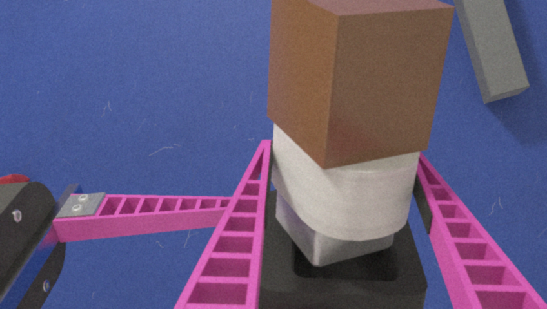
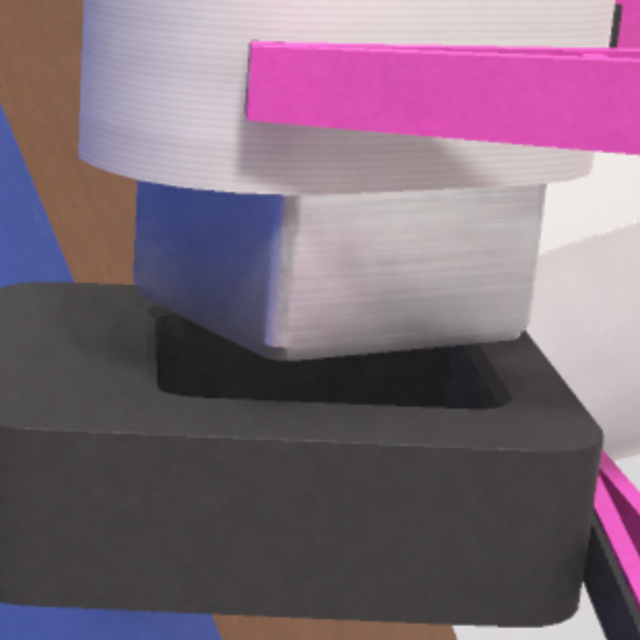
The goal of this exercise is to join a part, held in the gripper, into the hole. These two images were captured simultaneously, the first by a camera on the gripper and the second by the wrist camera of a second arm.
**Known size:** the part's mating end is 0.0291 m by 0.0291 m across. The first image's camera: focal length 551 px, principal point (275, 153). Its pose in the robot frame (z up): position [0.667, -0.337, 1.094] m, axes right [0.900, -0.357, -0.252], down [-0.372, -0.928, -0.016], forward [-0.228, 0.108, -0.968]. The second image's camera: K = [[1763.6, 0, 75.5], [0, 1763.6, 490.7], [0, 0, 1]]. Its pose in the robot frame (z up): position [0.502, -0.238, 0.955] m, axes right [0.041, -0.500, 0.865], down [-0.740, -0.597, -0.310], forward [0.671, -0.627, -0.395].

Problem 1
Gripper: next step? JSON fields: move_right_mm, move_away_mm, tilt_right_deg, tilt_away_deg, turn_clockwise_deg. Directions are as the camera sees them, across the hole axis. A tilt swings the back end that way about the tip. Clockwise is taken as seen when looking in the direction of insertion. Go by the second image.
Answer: {"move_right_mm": -0.3, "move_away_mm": 4.0, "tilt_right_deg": 0, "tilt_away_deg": -1, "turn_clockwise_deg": 26}

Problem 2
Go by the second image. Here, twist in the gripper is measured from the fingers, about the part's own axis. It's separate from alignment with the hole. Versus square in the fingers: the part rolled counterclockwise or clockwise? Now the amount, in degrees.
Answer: Counterclockwise, 26.4 degrees
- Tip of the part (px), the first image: (331, 232)
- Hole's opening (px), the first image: (343, 245)
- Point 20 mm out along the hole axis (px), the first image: (348, 194)
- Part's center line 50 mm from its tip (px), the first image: (347, 90)
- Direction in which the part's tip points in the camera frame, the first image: [-0.04, 0.88, 0.47]
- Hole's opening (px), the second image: (316, 351)
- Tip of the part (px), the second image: (323, 314)
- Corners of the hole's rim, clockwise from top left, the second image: (154, 303), (450, 316), (509, 407), (158, 392)
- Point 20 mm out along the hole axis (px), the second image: (333, 153)
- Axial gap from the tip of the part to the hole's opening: 4.9 mm
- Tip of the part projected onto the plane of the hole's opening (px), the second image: (319, 362)
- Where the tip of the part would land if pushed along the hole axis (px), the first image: (330, 244)
